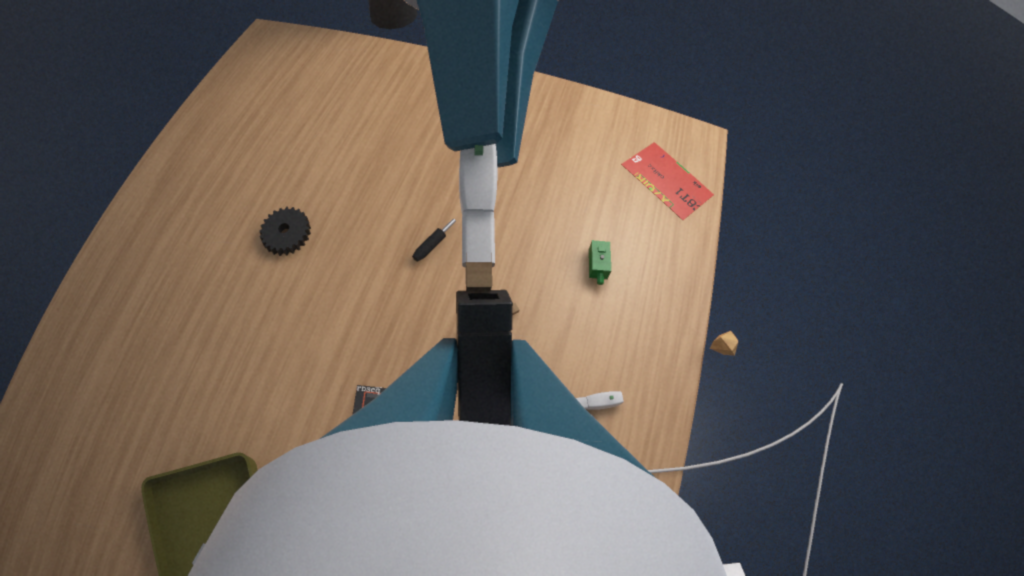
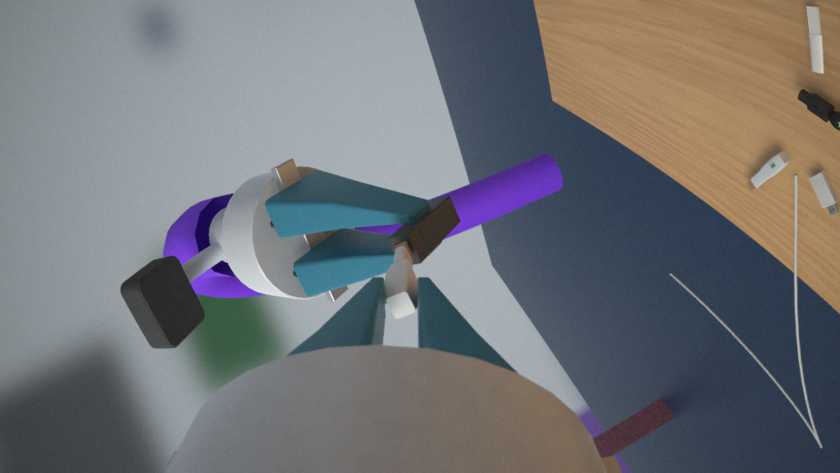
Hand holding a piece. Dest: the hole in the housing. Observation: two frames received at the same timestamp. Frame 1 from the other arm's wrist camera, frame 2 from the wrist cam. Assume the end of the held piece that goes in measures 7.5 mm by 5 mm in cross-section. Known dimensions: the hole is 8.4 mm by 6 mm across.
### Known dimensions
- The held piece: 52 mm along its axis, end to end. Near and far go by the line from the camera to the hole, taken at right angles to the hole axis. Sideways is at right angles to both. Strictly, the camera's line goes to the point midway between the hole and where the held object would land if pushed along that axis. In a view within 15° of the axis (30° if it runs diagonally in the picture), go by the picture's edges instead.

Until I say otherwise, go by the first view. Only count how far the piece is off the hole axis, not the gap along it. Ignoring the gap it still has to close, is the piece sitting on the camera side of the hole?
No

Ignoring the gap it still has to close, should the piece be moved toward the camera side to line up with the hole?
Yes

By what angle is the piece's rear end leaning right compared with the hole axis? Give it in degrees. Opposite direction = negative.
-1

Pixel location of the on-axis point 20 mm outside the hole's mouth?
(484, 227)

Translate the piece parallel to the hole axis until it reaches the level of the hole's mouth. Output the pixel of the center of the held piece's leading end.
(478, 294)

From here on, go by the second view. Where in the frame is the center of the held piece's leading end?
(404, 249)

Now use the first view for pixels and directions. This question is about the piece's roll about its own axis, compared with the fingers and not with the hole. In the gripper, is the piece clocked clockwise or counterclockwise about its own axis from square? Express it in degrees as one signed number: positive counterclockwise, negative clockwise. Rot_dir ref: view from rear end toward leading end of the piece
23

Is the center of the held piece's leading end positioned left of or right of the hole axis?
Left

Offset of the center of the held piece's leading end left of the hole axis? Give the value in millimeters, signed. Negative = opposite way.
1.3

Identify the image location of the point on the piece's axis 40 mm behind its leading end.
(477, 166)

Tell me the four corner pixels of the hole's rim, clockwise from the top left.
(468, 293), (497, 292), (499, 298), (469, 299)

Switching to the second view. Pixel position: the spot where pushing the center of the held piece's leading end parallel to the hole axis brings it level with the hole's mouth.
(405, 248)

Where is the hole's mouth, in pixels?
(403, 251)

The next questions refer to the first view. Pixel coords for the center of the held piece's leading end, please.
(478, 289)

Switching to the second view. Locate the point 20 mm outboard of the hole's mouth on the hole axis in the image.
(379, 274)

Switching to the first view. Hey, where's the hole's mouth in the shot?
(483, 296)

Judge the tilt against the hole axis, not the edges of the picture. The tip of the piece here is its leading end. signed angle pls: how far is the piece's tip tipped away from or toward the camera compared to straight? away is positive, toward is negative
-33°

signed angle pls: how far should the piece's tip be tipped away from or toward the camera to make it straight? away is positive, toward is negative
+33°

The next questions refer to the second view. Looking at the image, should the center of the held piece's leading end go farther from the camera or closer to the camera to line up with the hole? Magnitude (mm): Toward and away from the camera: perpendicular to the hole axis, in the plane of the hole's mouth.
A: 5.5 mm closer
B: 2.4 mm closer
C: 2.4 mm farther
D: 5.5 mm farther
C

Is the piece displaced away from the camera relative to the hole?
No
